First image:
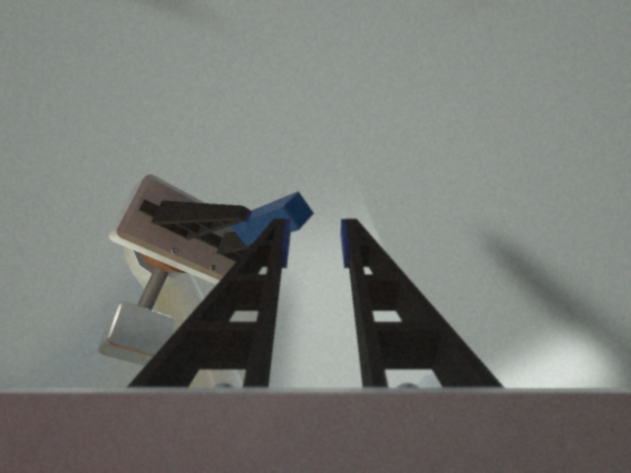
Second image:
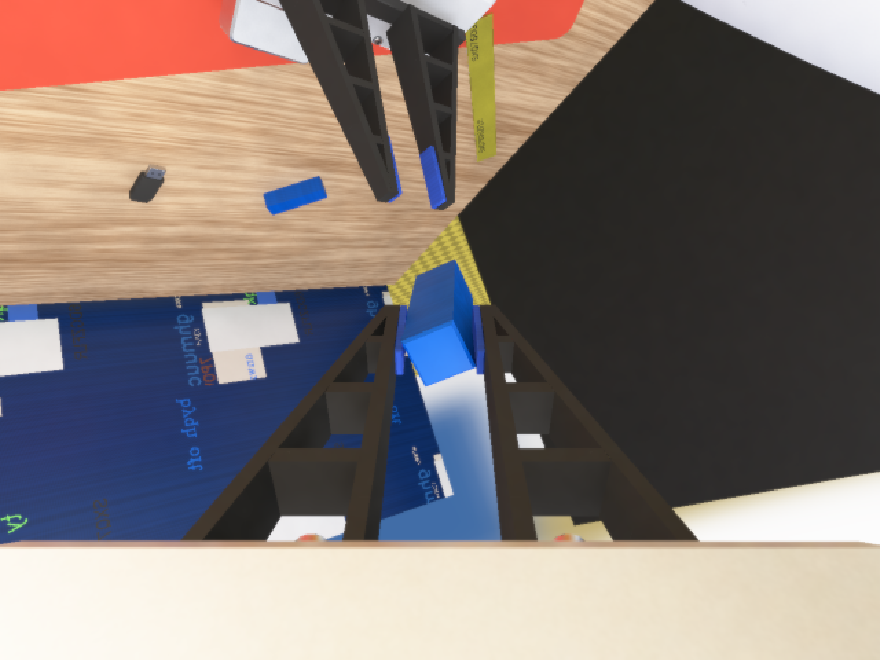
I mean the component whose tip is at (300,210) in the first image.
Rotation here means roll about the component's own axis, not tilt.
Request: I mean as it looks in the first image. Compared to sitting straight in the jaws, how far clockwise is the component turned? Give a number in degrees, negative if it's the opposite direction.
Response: +25

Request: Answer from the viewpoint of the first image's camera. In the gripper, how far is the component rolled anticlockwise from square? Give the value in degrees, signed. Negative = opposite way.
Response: -25

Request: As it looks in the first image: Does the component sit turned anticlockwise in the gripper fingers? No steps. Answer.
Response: No

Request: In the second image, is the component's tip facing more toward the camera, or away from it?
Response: Away
